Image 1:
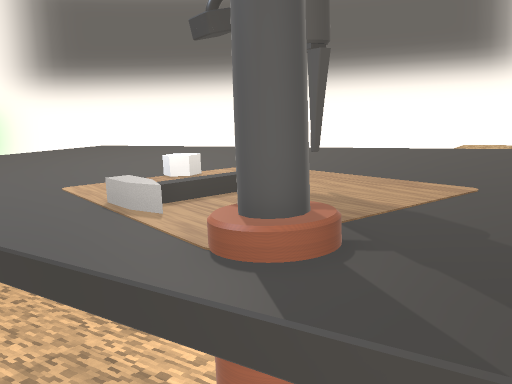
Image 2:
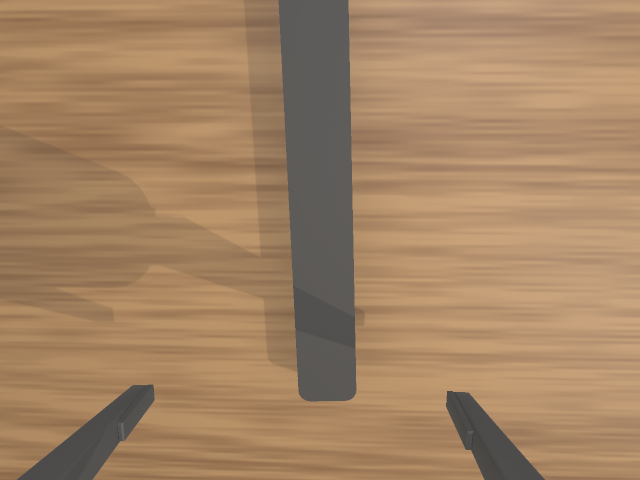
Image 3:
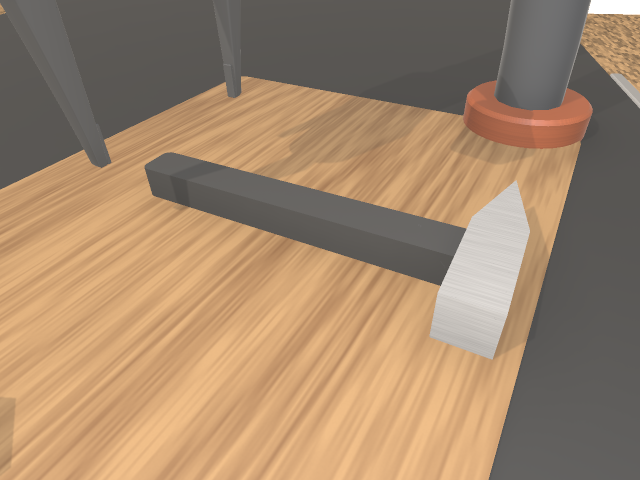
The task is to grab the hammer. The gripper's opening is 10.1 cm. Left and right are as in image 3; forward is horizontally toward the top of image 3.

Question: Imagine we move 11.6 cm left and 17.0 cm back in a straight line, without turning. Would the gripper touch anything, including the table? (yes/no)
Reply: no
